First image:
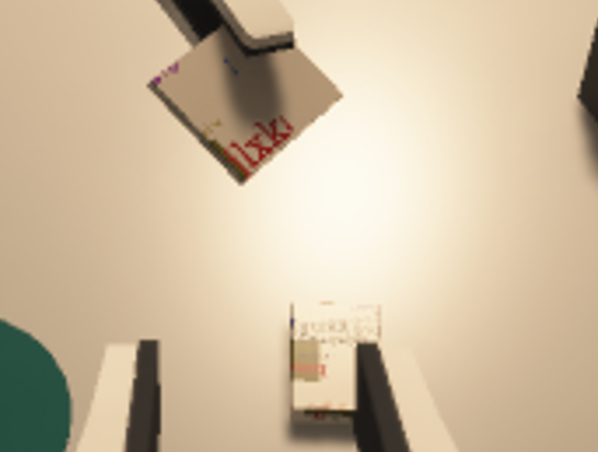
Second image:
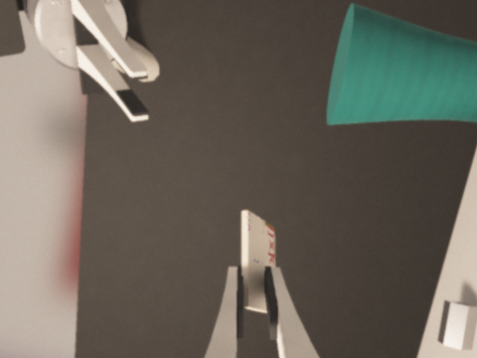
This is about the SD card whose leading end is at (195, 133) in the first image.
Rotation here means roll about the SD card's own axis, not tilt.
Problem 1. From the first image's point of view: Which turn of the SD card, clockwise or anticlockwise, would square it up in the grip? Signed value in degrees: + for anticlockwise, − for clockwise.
25
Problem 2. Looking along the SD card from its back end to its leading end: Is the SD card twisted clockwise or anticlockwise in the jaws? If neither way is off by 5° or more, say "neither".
anticlockwise
